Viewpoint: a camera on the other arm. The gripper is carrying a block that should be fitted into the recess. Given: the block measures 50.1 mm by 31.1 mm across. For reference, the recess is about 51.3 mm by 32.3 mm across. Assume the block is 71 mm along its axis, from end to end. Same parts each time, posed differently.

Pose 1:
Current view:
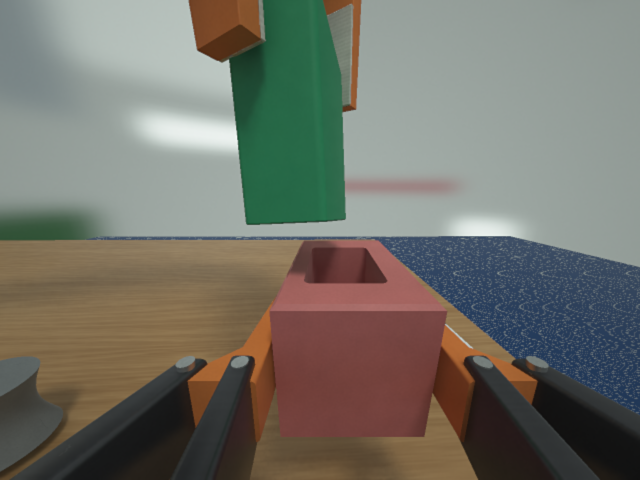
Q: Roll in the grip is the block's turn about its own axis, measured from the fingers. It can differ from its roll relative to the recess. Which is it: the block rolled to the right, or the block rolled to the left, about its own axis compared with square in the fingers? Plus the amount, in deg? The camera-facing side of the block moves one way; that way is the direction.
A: right, 19.2°
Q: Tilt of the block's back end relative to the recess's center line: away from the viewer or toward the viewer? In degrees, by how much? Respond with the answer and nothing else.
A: away, 7.7°
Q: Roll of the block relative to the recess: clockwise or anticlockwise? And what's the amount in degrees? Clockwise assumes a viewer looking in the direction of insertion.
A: clockwise, 12.6°
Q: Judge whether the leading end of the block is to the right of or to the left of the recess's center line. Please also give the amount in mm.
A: left, 17 mm
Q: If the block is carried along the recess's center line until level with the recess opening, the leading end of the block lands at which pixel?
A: (306, 261)

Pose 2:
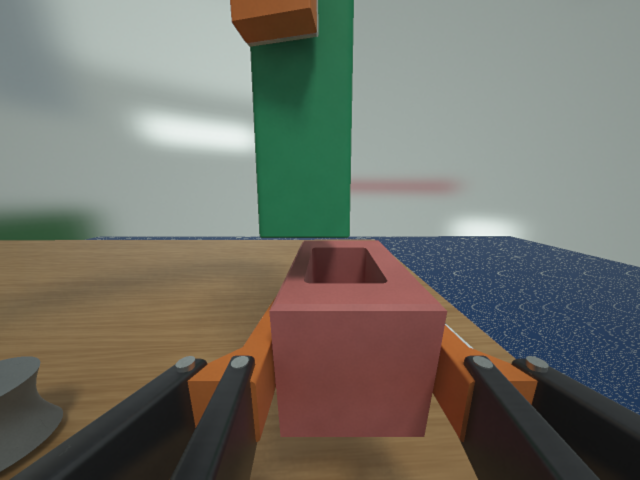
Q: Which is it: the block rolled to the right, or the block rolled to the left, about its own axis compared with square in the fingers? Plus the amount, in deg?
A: right, 10.9°
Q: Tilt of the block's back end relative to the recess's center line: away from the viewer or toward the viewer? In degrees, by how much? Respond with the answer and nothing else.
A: away, 7.6°
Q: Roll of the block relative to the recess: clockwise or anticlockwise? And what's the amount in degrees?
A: anticlockwise, 0.8°
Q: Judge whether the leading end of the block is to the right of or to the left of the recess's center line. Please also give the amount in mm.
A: left, 15 mm
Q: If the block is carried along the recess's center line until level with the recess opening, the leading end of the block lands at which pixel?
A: (310, 264)

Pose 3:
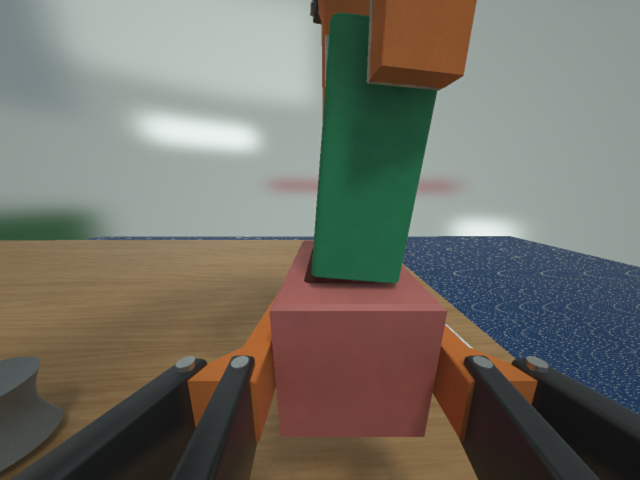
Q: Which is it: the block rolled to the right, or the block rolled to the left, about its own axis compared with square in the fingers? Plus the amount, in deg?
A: left, 11.2°
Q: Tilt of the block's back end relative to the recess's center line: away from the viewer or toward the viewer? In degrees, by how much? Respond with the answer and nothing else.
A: away, 0.5°
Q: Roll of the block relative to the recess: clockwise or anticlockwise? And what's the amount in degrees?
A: anticlockwise, 0.3°
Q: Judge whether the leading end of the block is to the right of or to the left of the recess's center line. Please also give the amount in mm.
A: right, 3 mm
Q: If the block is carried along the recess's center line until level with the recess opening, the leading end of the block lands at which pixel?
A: (348, 265)

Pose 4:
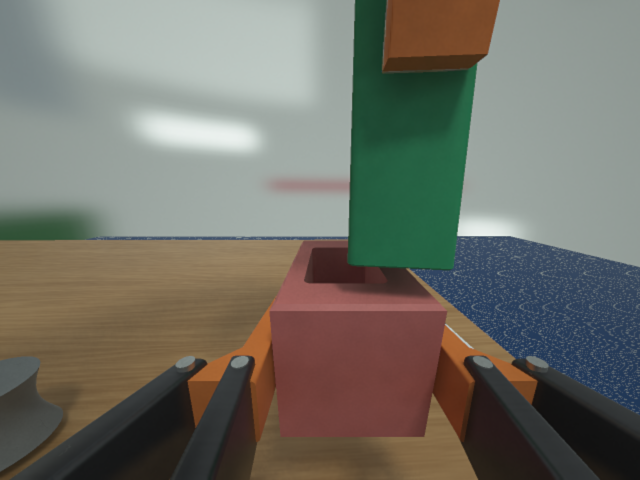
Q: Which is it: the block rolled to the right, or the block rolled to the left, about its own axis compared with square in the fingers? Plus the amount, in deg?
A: left, 5.4°
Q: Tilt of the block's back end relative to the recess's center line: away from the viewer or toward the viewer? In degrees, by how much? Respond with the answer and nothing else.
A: away, 6.6°
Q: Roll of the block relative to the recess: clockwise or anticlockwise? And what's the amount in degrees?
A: clockwise, 8.8°
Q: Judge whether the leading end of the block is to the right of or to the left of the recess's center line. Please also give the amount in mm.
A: right, 20 mm
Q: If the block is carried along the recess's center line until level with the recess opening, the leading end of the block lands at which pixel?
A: (387, 272)

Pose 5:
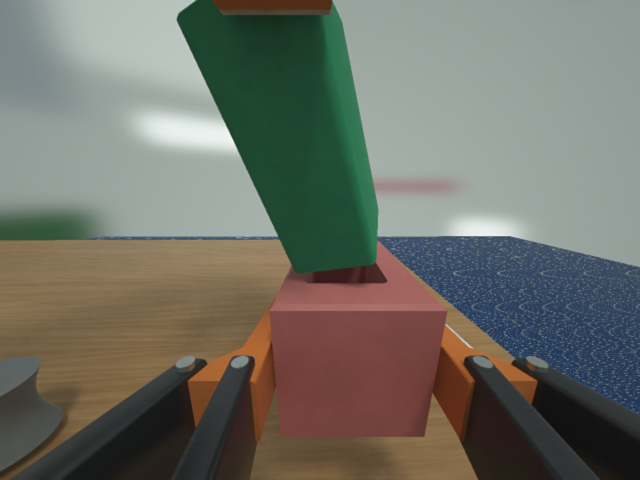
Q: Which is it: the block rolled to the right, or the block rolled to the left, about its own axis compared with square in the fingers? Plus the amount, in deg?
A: left, 16.5°
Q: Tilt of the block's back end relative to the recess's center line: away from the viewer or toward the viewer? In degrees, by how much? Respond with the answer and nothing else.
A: toward, 14.8°
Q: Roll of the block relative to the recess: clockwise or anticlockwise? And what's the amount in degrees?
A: clockwise, 14.5°
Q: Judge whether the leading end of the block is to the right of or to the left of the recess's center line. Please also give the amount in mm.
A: 0 mm
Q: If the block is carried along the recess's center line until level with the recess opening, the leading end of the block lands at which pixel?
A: (342, 264)

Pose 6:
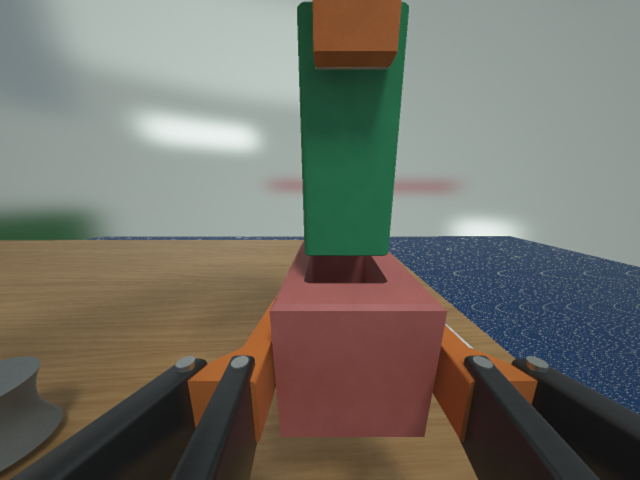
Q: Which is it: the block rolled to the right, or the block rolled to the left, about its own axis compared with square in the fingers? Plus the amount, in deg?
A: 0.0°
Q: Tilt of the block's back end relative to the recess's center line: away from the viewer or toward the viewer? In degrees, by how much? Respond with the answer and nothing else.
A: 0.0°
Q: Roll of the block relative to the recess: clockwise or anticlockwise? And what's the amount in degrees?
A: 0.0°
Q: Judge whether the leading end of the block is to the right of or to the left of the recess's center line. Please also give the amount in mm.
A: 0 mm
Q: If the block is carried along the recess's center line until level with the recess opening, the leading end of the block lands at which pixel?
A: (341, 261)

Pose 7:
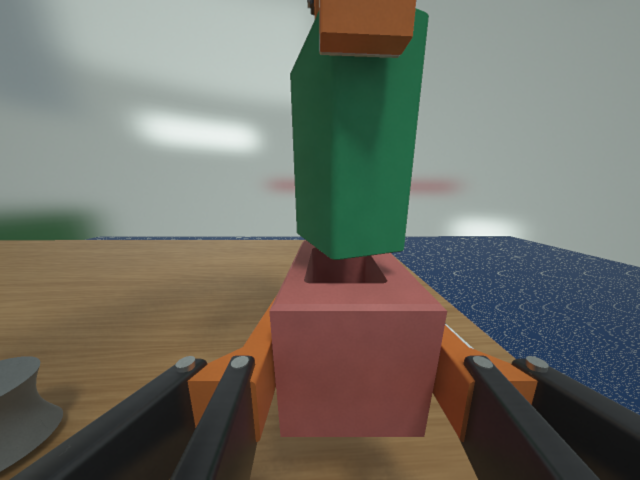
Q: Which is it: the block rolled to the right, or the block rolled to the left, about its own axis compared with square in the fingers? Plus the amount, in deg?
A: right, 18.3°
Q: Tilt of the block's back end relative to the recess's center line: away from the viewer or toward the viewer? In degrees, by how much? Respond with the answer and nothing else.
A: 0.0°
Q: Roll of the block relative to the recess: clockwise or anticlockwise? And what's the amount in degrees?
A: anticlockwise, 22.1°
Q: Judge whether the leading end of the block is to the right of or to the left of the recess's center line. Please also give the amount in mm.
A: 0 mm
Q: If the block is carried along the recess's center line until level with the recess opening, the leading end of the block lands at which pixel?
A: (341, 263)

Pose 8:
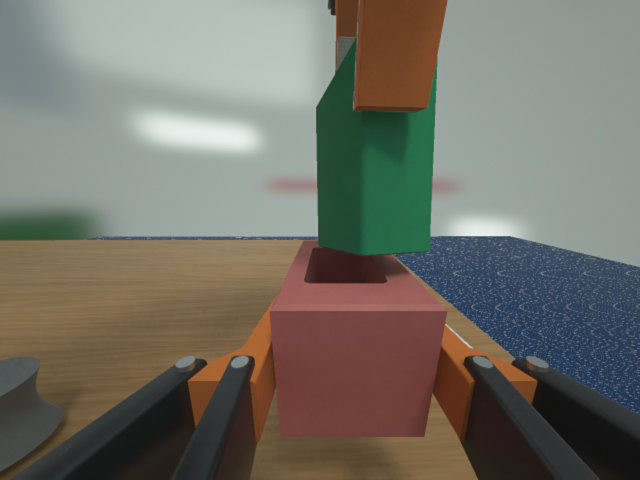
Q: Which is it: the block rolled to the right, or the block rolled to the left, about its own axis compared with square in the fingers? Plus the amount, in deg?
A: right, 17.2°
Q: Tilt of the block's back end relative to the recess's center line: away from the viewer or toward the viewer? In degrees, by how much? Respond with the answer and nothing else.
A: away, 10.0°
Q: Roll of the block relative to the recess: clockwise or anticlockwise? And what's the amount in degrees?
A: anticlockwise, 21.0°
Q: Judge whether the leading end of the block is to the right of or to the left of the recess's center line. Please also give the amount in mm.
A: right, 11 mm
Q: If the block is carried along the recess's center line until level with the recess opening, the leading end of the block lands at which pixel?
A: (364, 262)
